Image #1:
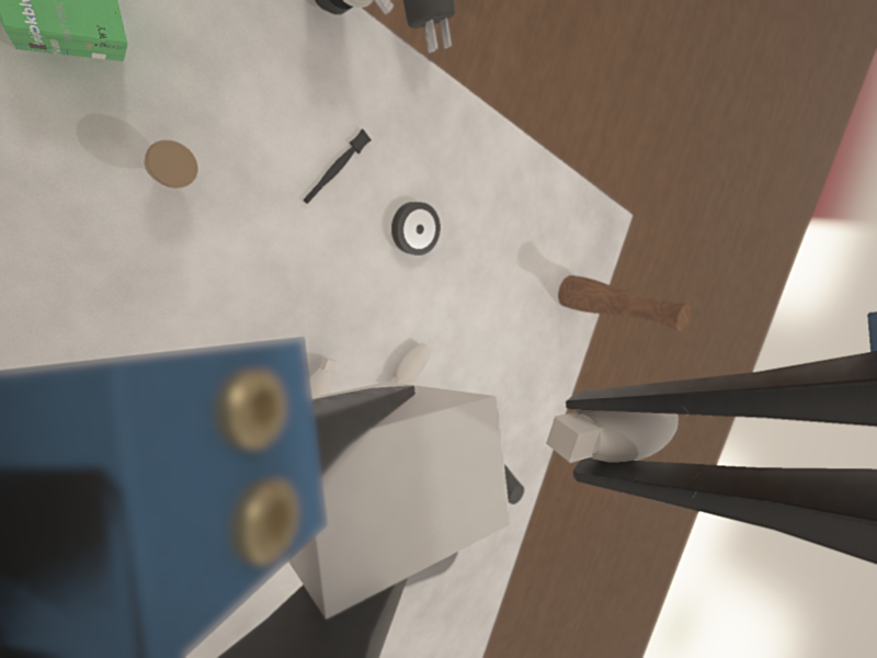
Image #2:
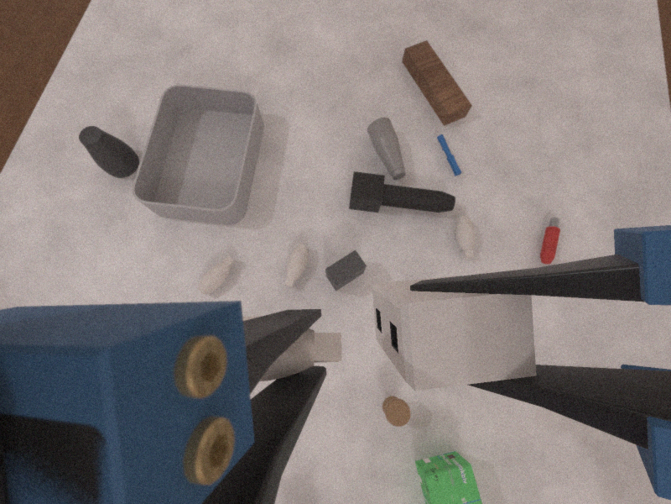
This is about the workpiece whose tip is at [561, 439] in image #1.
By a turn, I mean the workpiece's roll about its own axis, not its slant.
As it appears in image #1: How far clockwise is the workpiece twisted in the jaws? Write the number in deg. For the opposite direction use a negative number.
24
